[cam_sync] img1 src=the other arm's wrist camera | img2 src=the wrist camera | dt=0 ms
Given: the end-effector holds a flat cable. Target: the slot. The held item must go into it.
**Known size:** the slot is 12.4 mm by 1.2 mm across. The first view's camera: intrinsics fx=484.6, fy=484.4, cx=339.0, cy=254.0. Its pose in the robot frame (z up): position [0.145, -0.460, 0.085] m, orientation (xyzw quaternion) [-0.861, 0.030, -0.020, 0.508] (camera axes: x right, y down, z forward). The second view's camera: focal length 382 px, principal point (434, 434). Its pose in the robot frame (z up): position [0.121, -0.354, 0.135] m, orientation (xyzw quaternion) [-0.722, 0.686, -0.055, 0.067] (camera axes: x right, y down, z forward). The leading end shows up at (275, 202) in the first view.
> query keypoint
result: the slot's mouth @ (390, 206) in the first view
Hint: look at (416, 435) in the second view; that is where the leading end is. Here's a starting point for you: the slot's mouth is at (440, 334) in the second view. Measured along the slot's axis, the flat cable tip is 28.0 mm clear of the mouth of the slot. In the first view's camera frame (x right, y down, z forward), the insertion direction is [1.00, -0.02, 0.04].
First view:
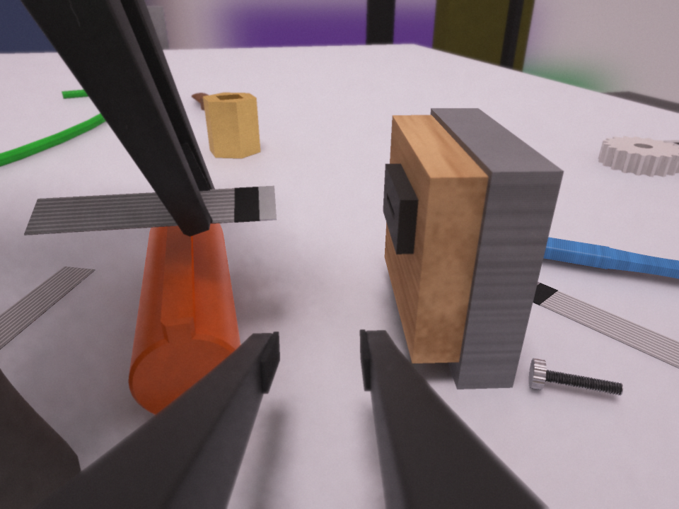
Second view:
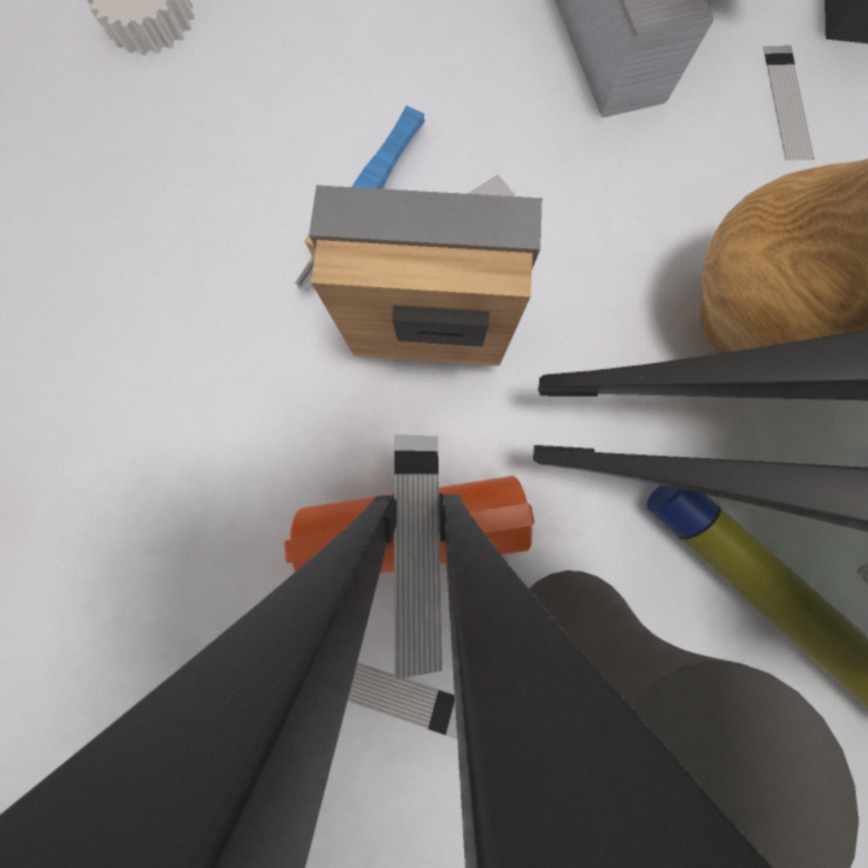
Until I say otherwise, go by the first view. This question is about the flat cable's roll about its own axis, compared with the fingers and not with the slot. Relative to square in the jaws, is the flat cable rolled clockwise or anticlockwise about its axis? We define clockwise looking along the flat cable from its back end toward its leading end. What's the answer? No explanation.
Clockwise

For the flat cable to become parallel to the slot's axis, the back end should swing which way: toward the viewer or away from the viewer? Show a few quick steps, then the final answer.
Leading end at (275, 202)
50 mm back along its center line: (61, 214)
If it were straight, that would be at (68, 205)
The difference has a component of 9.0 px toward the viewer
At about 2.17 px/mm, that's 9.0 / 2.17 = 4.1 mm
Its back end leans asin(4.1 / 50) = 5° that way, so its leading end points away from the viewer
Answer: Away

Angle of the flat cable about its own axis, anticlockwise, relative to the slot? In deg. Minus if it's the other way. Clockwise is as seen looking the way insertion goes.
-21

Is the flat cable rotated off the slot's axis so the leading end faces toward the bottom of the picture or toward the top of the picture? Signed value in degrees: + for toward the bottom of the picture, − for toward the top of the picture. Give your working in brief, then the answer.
Leading end at (275, 202)
50 mm back along its center line: (61, 214)
If it were straight, that would be at (68, 205)
The difference has a component of 9.1 px toward the bottom of the picture
At about 4.21 px/mm, that's 9.1 / 4.21 = 2.2 mm
Its back end leans asin(2.2 / 50) = 3° that way, so its leading end points toward the top of the picture
Answer: -3

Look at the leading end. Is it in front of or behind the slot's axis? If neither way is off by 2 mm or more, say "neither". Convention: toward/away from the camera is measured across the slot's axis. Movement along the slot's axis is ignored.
Behind
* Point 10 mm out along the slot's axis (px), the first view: (349, 206)
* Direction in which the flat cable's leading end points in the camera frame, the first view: [0.99, -0.07, 0.12]
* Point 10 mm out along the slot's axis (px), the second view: (437, 369)
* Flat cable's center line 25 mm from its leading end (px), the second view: (417, 535)
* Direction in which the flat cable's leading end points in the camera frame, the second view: [-0.02, -0.99, 0.17]
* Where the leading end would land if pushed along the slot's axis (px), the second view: (425, 333)
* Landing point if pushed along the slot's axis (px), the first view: (388, 200)

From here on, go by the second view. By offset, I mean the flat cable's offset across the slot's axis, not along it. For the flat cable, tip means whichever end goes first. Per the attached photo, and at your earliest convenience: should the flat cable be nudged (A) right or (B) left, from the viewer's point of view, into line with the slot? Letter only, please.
A
